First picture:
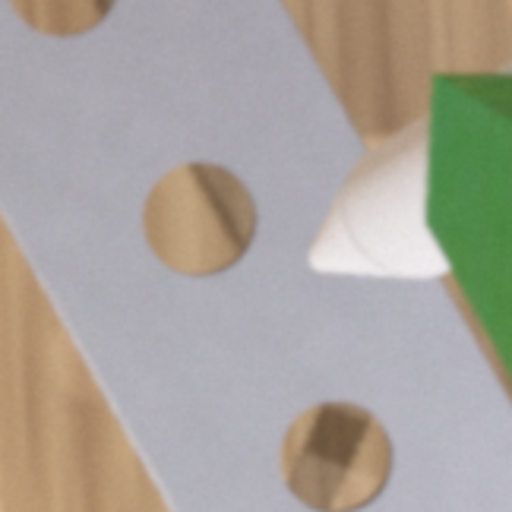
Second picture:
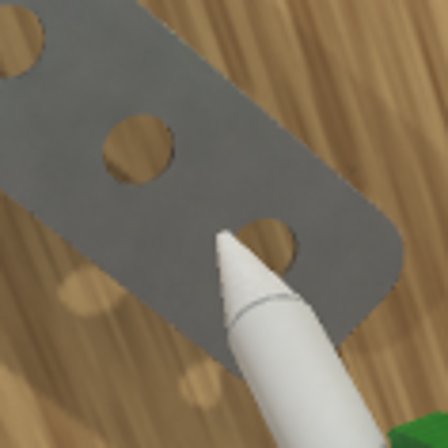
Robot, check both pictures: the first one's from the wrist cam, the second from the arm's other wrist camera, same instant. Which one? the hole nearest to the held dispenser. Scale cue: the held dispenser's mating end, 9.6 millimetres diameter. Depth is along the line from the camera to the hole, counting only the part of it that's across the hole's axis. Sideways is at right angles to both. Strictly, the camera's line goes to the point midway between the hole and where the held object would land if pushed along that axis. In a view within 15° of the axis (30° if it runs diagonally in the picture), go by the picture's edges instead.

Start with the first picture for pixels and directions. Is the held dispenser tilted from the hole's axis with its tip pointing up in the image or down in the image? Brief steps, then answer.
Tip at (321, 257)
10 mm back along its center line: (370, 230)
If it were straight, that would be at (358, 277)
The difference has a component of 46.9 px up in the image
At about 13.53 px/mm, that's 46.9 / 13.53 = 3.5 mm
Its back end leans asin(3.5 / 10) = 20° that way, so its tip points down in the image
Answer: Down
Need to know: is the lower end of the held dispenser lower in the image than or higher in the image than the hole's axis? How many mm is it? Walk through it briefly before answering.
Tip at (321, 257), hole at (199, 219)
Gap along the axis ≈ 36.2 mm
Pushed straight in, it lands at (210, 198)
Its miss has a component of 23.8 px up in the image
Scale that way ≈ 10.95 px/mm
Offset = 23.8 / 10.95 = 2.2 mm
Answer: Higher, 2.2 mm
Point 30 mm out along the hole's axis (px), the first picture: (286, 269)
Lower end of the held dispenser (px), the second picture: (223, 237)
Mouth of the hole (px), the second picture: (139, 150)
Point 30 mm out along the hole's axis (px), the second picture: (210, 207)
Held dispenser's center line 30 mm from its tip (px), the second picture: (311, 405)
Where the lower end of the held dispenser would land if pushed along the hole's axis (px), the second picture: (136, 165)
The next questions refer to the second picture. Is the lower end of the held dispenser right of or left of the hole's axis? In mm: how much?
Left, 0.2 mm
